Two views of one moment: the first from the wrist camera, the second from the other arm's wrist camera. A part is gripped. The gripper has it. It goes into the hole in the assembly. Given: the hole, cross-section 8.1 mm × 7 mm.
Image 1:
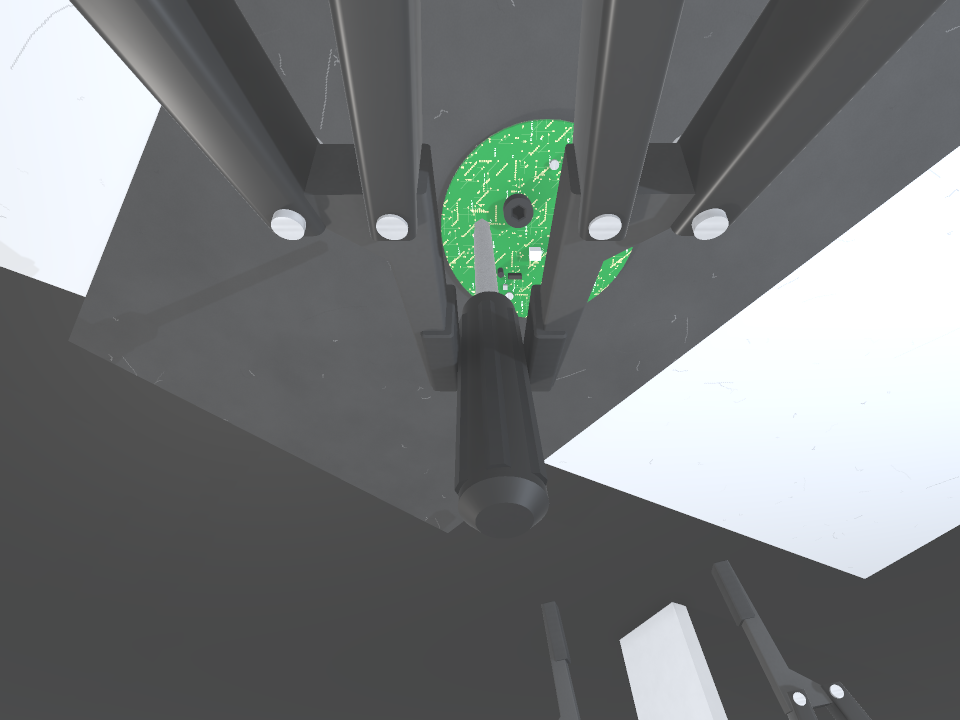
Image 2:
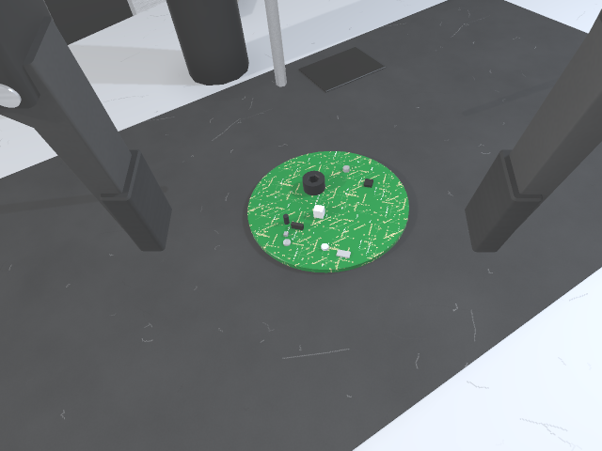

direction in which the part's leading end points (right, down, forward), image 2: [0.07, 0.62, 0.78]

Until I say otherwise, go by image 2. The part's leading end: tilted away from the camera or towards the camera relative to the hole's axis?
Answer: away

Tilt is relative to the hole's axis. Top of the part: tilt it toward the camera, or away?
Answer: Away
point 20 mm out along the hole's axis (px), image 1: x=521, y=224

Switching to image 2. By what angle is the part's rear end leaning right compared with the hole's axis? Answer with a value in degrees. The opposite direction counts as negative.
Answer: +1

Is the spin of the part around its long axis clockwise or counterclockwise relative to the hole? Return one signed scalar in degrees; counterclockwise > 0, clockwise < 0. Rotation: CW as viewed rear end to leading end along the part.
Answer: 0
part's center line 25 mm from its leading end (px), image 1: x=483, y=247
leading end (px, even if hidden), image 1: x=481, y=226
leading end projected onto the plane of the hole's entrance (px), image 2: x=292, y=162
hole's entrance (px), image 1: x=518, y=213
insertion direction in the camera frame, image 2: [0.08, 0.64, 0.76]

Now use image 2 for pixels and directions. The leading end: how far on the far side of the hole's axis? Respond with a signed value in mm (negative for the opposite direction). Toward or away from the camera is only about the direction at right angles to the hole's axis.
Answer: +21.4

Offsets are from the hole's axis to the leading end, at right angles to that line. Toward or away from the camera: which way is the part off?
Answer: Away from the camera
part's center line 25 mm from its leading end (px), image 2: x=277, y=49
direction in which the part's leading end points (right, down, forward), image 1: [-0.02, -0.59, 0.81]
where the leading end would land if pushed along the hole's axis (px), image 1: x=481, y=187
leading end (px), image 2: x=281, y=84
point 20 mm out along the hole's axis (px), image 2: x=311, y=158
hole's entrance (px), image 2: x=313, y=178
